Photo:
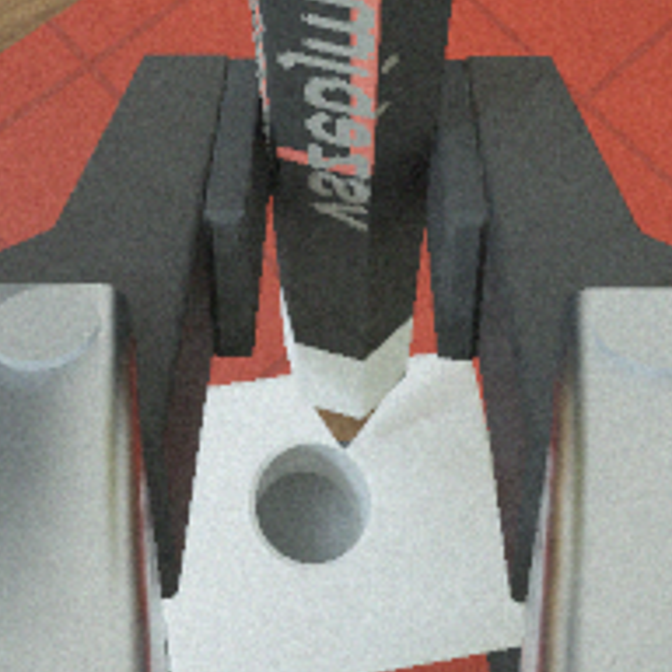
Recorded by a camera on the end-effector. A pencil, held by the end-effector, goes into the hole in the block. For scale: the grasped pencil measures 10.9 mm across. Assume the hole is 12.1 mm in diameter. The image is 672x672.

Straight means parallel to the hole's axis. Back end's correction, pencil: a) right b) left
a
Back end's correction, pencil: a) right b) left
a
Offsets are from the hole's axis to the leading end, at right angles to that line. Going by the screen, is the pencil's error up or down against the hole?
The error is up on the screen.
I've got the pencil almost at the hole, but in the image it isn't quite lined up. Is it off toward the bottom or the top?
top
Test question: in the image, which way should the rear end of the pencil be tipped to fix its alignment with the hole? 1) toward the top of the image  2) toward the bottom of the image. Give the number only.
2
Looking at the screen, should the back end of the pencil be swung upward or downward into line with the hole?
downward
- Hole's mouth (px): (313, 501)
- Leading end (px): (344, 443)
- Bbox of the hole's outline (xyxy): [254, 441, 371, 563]
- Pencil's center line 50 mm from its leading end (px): (346, 205)
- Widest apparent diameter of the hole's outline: 122 px
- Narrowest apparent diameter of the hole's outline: 116 px
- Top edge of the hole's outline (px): (313, 441)
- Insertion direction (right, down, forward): [-0.07, 0.42, 0.91]
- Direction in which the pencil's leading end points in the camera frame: [0.01, 0.55, 0.84]
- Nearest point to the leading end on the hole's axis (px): (315, 497)
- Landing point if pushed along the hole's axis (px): (342, 449)
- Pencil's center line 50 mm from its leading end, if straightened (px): (407, 312)
